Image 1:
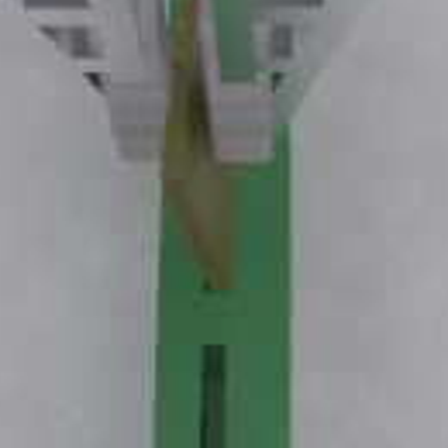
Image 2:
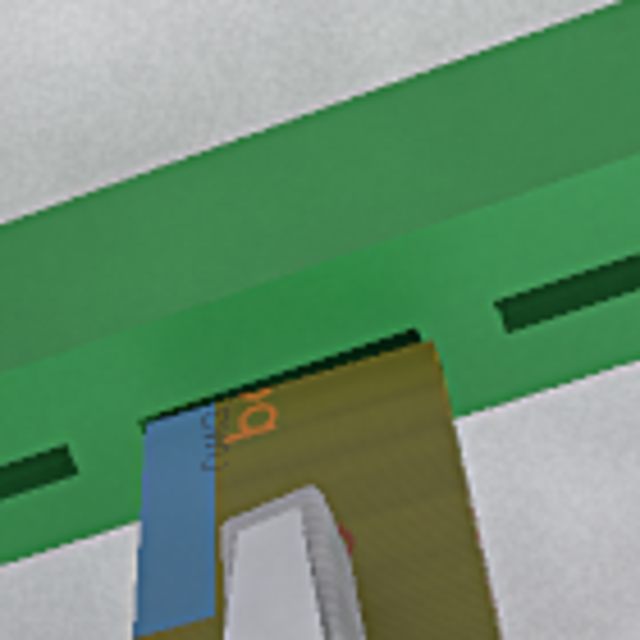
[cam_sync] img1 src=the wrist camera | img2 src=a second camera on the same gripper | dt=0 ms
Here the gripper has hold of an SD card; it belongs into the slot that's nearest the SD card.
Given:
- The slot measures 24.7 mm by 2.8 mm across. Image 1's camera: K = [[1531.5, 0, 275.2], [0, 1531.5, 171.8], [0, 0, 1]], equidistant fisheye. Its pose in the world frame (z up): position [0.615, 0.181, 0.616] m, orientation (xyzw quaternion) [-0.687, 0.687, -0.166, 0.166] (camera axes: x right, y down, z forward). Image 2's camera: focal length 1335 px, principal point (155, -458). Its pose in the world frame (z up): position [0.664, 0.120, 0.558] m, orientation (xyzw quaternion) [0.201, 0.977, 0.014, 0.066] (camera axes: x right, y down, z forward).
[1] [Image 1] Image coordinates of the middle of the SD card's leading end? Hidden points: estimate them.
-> (228, 198)

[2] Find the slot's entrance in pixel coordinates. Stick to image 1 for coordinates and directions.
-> (217, 196)

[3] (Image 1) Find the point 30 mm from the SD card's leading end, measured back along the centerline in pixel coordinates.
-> (184, 76)

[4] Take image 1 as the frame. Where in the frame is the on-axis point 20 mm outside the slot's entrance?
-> (210, 114)

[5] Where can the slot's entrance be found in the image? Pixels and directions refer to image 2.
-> (281, 390)

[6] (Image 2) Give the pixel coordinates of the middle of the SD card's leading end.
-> (292, 391)

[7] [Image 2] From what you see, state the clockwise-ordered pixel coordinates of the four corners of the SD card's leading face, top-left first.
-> (145, 422), (432, 337), (441, 360), (154, 444)

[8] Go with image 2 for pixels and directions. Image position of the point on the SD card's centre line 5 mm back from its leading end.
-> (296, 443)

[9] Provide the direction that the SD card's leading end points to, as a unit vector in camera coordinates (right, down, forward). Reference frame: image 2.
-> [0.04, -0.15, 0.99]

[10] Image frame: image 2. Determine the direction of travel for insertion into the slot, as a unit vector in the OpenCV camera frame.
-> [0.12, -0.05, 0.99]

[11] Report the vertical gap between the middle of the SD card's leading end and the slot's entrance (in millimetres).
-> 3 mm

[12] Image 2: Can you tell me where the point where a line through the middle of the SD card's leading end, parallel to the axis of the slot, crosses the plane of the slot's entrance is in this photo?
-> (292, 367)

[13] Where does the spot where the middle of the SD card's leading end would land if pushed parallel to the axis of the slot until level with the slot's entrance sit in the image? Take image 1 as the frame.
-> (229, 209)

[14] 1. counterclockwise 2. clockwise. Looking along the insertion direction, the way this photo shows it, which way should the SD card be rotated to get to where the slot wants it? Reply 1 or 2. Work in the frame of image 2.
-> 1

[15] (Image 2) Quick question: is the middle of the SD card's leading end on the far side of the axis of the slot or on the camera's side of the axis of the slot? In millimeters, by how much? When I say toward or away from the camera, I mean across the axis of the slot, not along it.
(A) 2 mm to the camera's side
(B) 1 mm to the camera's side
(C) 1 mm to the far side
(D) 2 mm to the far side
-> A

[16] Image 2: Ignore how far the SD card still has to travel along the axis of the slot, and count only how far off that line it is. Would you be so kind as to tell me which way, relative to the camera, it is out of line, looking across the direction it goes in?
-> Toward the camera

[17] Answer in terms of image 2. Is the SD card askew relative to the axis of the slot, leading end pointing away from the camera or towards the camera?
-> towards

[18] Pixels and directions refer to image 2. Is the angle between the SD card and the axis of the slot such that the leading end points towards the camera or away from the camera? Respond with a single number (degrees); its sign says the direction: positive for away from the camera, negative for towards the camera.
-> -5

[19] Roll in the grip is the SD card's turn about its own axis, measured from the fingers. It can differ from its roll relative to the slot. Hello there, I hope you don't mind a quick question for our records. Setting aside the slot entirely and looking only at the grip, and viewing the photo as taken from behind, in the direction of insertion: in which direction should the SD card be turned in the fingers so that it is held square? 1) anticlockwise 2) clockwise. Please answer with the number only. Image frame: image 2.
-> 1

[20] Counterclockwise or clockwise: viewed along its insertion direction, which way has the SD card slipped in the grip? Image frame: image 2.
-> It has slipped clockwise in the grip.

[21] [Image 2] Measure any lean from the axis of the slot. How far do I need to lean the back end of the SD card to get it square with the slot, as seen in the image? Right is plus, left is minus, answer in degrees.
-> -5°

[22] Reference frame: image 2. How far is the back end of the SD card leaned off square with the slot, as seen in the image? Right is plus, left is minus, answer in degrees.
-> 5°
